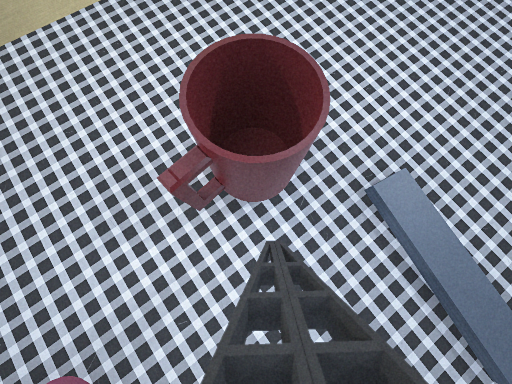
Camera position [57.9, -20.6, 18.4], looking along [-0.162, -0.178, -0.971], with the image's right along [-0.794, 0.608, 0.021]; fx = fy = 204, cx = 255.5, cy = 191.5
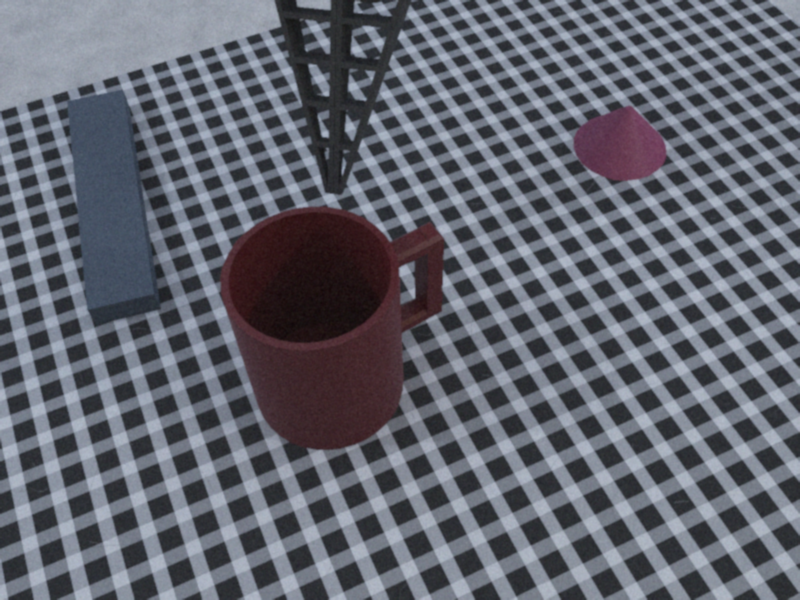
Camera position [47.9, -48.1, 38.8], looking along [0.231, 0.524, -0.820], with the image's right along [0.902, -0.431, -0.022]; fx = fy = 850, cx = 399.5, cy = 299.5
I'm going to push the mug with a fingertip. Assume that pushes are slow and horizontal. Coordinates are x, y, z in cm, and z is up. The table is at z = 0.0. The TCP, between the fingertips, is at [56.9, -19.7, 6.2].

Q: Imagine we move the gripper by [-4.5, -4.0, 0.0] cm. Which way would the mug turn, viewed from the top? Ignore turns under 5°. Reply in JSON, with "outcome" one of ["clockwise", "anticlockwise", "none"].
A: {"outcome": "anticlockwise"}

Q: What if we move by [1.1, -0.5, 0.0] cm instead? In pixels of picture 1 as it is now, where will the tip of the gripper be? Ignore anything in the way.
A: [253, 248]

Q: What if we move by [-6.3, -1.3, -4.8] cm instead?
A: [314, 185]
